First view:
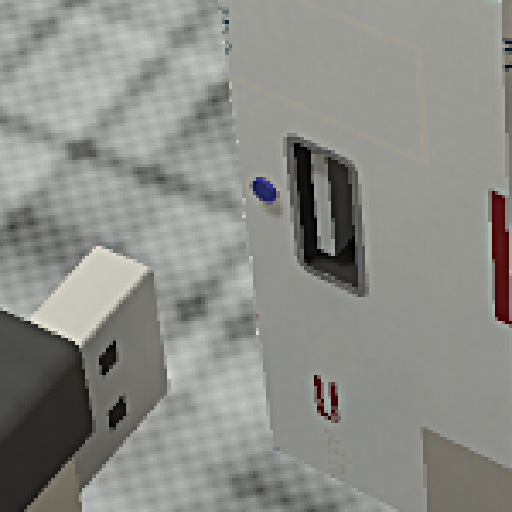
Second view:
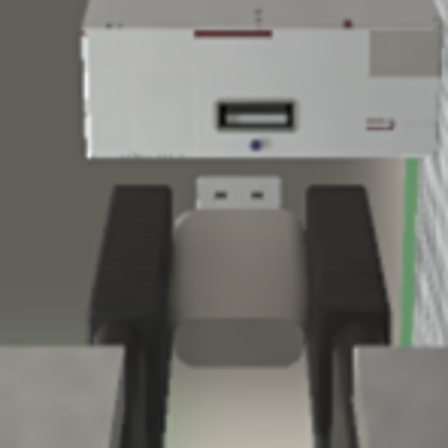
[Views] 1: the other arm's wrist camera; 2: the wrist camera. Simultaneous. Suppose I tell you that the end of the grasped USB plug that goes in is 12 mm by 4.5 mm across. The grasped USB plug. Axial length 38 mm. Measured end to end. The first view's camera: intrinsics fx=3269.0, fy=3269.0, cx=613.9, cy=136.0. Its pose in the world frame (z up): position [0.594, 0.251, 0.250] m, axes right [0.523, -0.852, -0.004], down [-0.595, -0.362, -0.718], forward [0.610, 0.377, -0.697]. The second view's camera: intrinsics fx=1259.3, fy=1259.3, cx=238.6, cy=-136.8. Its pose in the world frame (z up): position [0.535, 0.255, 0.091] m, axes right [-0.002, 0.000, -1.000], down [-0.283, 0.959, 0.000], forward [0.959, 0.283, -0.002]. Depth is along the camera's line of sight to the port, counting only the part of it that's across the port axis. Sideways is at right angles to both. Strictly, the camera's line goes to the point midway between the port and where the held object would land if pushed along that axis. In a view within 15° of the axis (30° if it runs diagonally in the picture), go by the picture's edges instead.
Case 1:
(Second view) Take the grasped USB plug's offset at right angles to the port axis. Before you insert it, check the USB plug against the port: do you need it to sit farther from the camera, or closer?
Closer
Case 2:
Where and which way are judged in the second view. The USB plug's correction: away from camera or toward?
Toward the camera.
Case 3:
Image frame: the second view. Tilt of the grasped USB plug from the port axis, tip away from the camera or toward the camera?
away
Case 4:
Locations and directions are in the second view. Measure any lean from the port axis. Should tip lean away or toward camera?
toward
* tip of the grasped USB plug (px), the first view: [135, 316]
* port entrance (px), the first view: [326, 216]
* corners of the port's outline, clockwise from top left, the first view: [292, 140], [349, 165], [360, 290], [305, 264]
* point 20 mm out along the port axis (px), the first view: [149, 402]
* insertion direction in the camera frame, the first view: [0.53, -0.59, 0.61]
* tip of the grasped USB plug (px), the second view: [239, 190]
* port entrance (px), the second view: [256, 115]
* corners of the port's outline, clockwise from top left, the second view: [218, 102], [294, 102], [294, 129], [218, 129]
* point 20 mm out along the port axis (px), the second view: [258, 181]
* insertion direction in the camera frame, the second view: [0.00, -0.29, 0.96]
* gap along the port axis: 16 mm
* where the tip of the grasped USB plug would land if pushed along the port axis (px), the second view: [238, 136]
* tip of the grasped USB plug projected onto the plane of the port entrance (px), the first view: [281, 168]
